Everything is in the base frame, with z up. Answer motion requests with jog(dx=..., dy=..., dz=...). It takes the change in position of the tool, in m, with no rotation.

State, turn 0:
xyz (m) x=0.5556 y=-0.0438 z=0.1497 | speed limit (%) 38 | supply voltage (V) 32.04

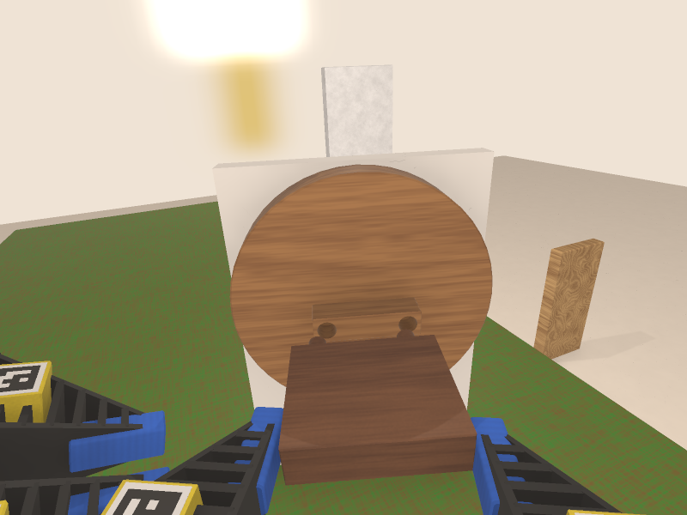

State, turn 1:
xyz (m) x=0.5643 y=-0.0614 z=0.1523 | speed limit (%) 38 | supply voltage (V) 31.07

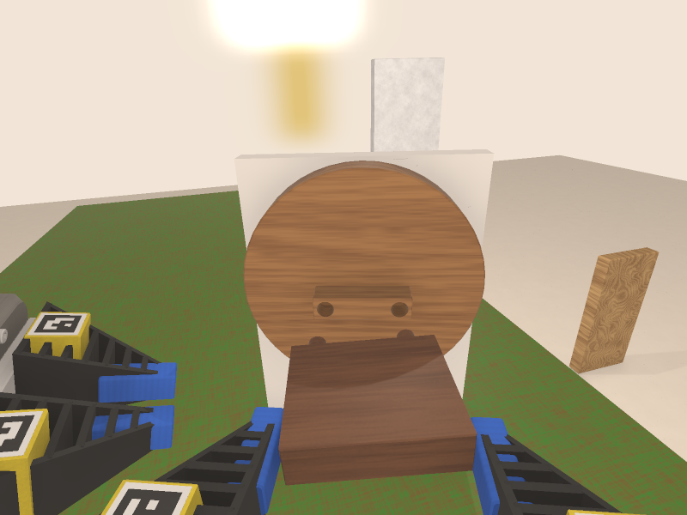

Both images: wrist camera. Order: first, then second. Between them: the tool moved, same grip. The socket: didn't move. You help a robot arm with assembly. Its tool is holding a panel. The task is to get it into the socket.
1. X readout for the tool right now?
0.5643

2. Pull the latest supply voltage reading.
31.07 V

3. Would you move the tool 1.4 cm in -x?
jog(dx=-0.0140, dy=0.0000, dz=0.0000)
